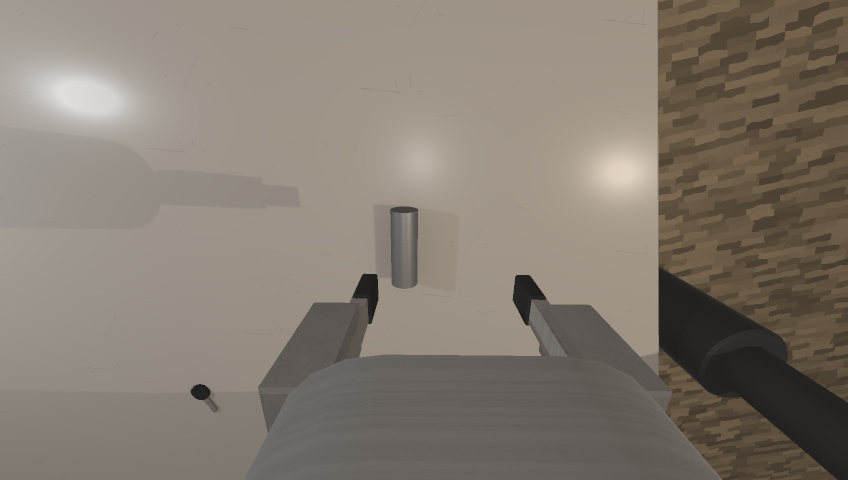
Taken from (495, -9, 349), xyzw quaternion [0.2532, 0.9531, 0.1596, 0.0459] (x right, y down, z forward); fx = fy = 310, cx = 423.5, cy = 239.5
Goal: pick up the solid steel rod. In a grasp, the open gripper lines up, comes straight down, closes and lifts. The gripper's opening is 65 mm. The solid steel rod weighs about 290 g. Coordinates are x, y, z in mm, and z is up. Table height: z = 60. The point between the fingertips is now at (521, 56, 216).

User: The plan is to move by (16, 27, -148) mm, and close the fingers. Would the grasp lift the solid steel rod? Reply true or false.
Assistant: false

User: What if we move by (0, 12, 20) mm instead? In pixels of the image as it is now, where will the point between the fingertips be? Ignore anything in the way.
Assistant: (462, 332)

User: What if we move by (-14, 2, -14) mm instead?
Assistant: (470, 265)

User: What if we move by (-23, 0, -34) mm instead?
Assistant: (478, 241)

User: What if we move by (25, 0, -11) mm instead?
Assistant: (403, 298)

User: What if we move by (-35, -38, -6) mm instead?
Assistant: (472, 179)

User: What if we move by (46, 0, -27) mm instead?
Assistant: (374, 300)

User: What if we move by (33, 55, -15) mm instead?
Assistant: (440, 371)

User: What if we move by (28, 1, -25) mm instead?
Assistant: (400, 289)
